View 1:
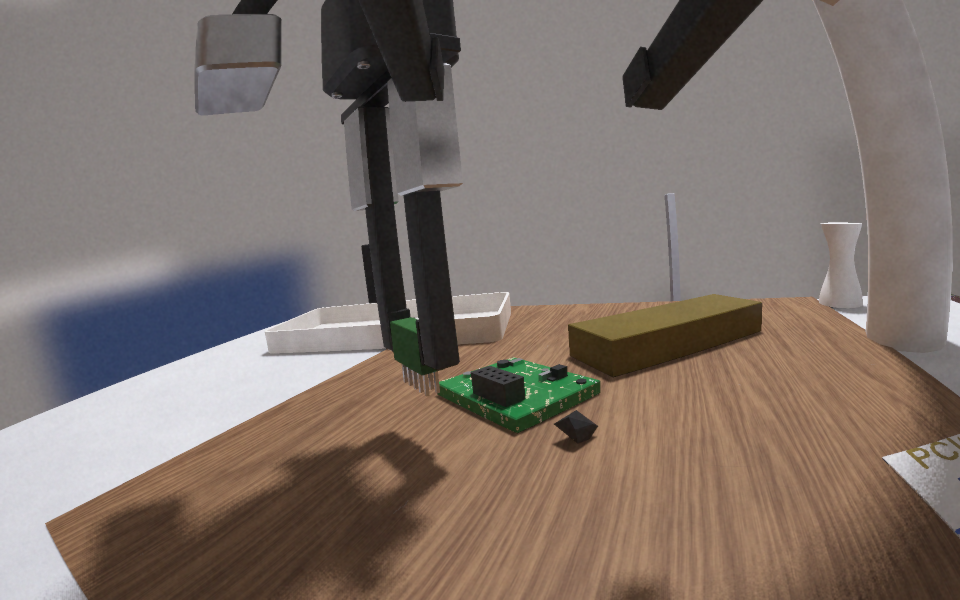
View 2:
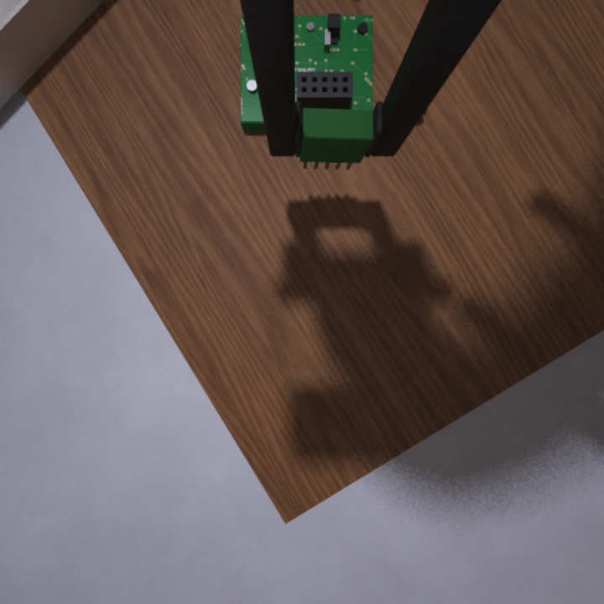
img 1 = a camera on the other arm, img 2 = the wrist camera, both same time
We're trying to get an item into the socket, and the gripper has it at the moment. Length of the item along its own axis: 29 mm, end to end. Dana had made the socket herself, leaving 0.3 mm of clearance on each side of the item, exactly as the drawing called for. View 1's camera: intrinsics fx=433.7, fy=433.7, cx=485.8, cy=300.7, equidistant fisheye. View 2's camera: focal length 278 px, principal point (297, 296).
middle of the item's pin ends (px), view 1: (421, 387)
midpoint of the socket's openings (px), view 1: (496, 374)
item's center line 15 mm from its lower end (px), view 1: (417, 355)
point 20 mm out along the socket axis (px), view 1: (492, 335)
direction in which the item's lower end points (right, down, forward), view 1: [0.06, 0.98, 0.20]
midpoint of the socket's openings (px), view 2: (324, 84)
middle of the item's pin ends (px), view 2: (326, 162)
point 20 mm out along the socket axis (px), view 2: (329, 48)
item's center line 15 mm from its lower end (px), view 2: (331, 144)
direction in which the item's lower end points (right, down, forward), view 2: [-0.05, 0.02, 1.00]
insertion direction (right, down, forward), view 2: [0.00, 0.00, 1.00]
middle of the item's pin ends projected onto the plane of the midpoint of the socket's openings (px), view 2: (325, 168)
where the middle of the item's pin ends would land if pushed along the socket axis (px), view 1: (423, 399)
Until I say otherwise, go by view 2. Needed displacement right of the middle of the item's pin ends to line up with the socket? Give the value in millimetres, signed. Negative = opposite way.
-6.6
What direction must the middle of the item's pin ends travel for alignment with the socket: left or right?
left
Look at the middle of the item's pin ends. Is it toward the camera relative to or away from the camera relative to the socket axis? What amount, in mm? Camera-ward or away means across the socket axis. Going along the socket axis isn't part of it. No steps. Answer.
toward, 40.7 mm
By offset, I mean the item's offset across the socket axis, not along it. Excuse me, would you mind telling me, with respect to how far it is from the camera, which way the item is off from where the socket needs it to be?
Too near the camera
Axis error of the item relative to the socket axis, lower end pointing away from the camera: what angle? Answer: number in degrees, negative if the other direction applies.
-1
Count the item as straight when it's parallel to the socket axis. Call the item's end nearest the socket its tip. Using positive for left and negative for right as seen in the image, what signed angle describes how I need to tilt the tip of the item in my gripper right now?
-3°
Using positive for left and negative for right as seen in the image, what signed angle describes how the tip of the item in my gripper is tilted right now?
3°
